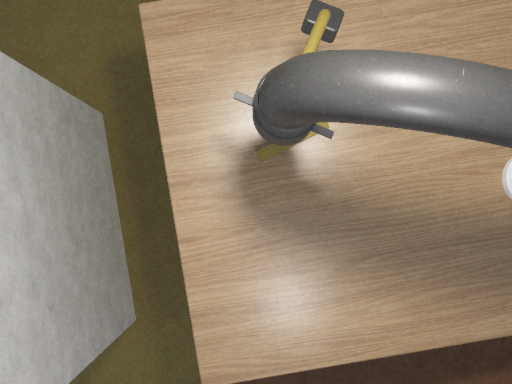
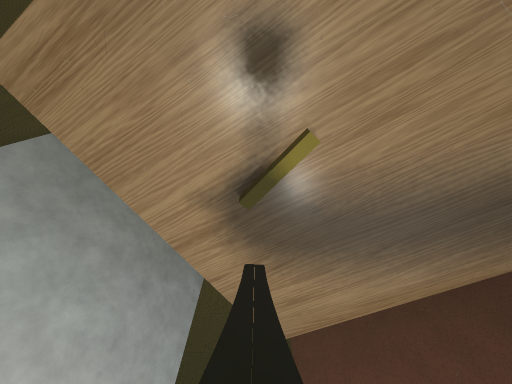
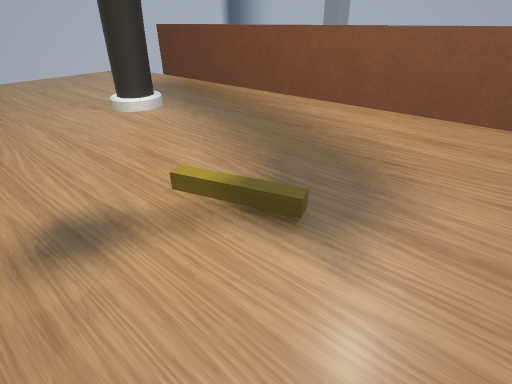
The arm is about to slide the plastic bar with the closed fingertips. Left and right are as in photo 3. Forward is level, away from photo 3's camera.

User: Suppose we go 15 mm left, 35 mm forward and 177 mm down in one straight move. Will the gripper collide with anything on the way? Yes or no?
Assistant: Yes
